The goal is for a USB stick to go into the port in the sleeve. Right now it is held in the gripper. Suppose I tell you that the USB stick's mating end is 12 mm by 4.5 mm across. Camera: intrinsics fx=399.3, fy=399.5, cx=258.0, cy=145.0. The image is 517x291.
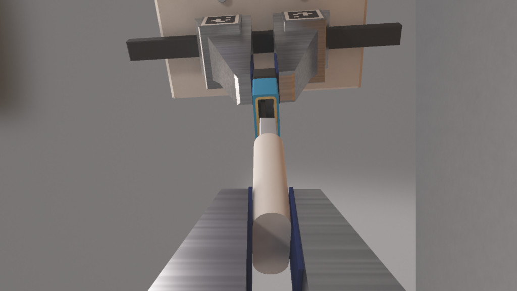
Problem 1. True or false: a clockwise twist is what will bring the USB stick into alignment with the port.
False
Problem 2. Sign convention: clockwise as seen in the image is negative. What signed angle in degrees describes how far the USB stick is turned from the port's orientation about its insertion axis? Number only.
-4
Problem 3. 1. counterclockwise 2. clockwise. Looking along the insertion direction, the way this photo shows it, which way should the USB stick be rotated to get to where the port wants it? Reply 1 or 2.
1
